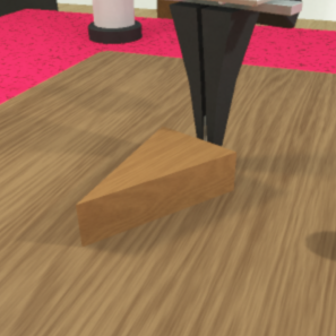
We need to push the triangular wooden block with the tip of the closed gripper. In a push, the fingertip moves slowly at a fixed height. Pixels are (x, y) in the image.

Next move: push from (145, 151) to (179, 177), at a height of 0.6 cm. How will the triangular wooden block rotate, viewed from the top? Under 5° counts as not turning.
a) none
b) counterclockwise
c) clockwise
c

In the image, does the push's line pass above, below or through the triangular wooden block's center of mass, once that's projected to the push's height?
Above it

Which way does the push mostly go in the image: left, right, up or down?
right
